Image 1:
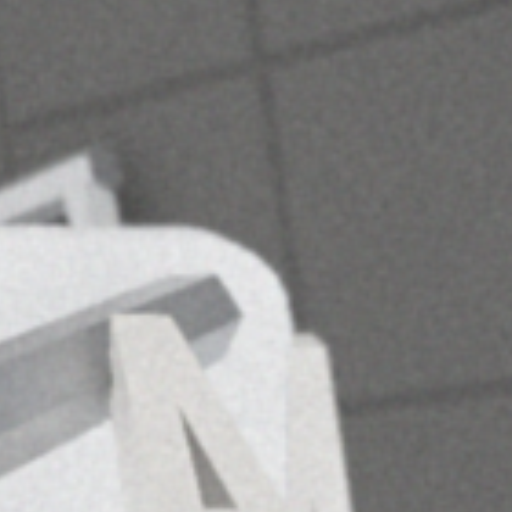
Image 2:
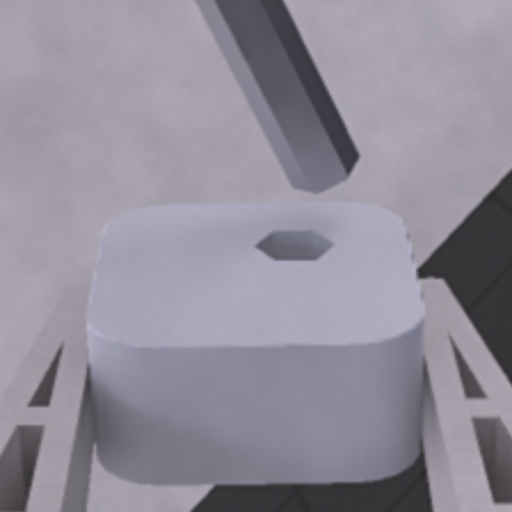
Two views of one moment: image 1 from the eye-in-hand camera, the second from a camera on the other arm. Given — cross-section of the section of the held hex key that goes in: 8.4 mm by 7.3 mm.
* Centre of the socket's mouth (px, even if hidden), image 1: (141, 379)
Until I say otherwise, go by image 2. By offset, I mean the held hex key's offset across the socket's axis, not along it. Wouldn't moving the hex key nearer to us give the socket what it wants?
Yes
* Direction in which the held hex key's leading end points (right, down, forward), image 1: [0.42, -0.07, 0.91]
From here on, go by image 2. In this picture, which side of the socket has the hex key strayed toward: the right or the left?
It has strayed toward the right.
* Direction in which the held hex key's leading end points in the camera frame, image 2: [0.44, 0.80, 0.41]
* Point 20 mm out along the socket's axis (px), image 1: (170, 411)
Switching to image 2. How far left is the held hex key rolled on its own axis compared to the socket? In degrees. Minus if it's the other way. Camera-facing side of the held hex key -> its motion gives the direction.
-5
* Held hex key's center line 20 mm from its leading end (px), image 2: (250, 23)
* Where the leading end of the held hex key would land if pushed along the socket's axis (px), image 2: (328, 222)
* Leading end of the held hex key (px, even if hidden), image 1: (198, 316)
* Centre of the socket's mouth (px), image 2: (294, 245)
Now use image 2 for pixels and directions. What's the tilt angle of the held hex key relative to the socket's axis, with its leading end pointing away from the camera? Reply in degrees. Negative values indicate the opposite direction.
4
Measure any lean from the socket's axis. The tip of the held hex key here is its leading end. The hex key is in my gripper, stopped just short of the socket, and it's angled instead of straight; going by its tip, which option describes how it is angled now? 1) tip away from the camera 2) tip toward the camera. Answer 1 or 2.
1
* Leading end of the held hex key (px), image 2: (328, 175)
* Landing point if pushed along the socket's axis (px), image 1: (188, 309)
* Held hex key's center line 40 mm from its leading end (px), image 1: (26, 395)
